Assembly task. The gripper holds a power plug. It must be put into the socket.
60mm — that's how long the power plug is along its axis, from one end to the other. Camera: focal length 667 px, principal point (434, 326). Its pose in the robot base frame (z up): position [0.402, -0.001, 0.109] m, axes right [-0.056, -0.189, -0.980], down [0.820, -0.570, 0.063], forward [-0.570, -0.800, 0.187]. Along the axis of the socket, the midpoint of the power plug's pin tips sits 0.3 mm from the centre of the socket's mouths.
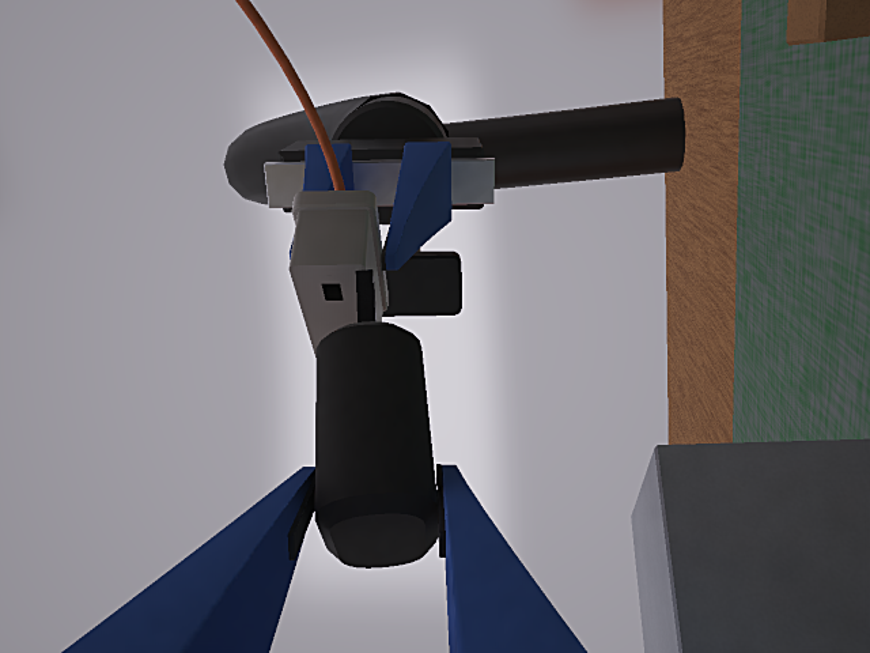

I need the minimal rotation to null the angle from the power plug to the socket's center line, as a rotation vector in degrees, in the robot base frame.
[0, -5, 1]

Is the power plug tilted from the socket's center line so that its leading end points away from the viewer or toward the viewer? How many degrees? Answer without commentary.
away, 1 degree

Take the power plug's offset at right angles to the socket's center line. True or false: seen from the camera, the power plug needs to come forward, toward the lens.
False

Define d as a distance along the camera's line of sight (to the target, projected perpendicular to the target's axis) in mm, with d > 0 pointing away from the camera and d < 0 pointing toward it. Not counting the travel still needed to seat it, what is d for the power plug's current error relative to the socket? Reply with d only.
-7.3

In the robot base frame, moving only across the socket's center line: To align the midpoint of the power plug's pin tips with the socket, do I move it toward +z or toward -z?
+z

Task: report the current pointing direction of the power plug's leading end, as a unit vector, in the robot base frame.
[-0.99, 0.02, 0.15]

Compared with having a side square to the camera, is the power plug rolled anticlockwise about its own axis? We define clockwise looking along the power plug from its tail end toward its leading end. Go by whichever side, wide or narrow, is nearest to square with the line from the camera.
yes

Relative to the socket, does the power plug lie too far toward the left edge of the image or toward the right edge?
It lies too far toward the right edge.

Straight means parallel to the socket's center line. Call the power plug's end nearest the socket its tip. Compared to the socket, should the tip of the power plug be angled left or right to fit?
Right.
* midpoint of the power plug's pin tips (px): (368, 305)
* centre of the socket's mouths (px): (338, 318)
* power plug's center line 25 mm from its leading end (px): (373, 390)
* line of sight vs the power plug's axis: 52 degrees
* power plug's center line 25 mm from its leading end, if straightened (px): (363, 391)
